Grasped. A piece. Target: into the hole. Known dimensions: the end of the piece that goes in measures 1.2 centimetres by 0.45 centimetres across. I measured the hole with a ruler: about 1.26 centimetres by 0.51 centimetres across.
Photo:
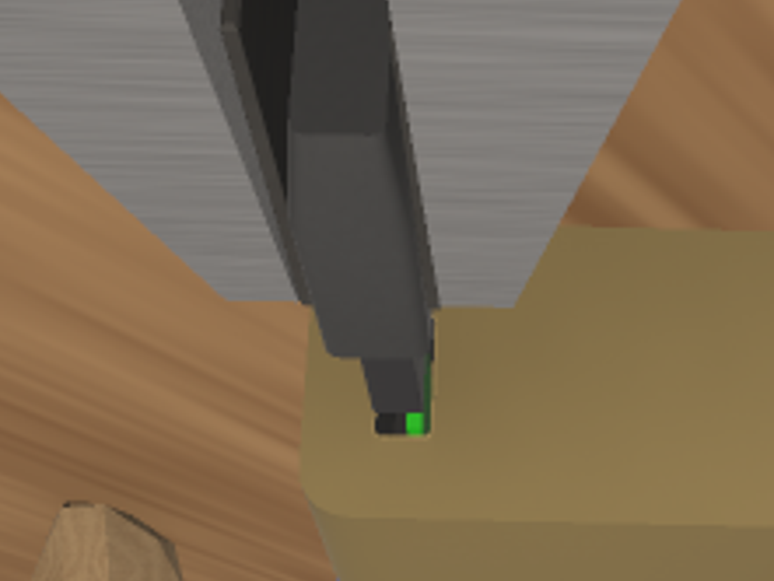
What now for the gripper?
It's lined up and straight, so push it straight in.
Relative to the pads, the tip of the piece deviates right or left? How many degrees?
0°
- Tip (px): [400, 355]
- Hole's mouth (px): [405, 375]
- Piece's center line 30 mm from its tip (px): [348, 79]
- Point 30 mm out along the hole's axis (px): [357, 116]
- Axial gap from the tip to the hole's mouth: 0.0031 m
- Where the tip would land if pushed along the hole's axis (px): [404, 375]
